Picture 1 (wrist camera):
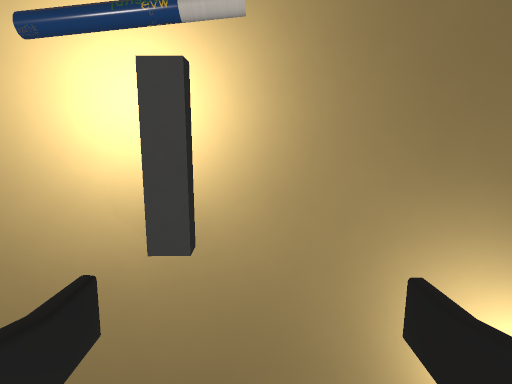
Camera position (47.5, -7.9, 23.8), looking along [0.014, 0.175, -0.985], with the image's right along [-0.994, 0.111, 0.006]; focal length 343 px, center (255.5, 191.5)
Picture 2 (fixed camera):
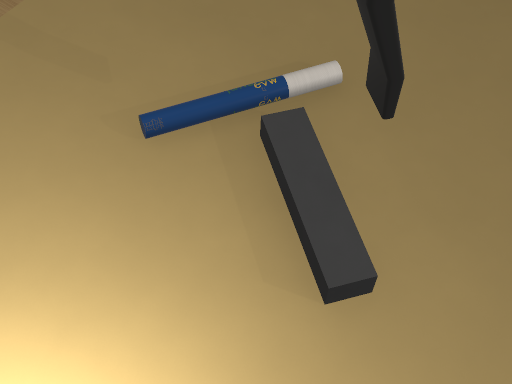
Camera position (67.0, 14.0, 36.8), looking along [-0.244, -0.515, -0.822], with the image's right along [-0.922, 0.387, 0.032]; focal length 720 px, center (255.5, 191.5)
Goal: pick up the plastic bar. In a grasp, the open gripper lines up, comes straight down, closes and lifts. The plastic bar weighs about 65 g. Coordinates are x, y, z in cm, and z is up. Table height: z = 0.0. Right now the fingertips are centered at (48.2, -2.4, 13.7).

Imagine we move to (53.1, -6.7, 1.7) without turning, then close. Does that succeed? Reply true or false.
true
